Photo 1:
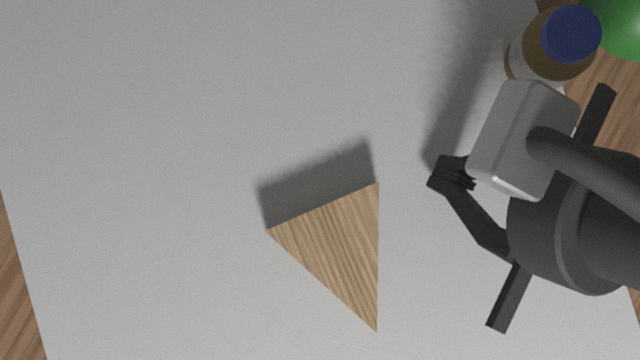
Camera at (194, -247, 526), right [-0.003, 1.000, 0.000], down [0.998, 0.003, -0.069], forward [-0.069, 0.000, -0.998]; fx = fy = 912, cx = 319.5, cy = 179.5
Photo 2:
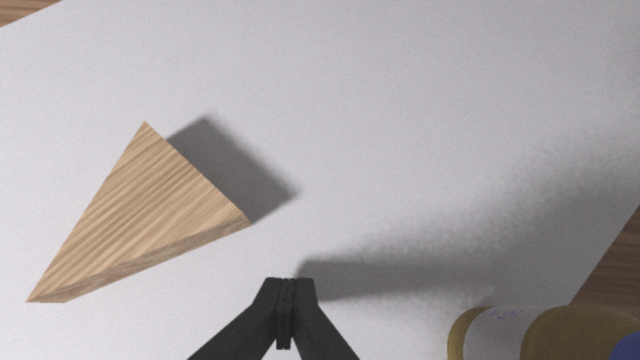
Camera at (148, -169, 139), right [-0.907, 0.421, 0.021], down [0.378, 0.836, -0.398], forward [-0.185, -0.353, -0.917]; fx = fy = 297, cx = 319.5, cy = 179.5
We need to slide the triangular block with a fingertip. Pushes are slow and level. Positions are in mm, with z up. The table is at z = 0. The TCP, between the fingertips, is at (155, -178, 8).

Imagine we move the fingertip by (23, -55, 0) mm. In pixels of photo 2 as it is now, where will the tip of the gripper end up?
(196, 200)

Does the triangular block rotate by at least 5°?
Yes.
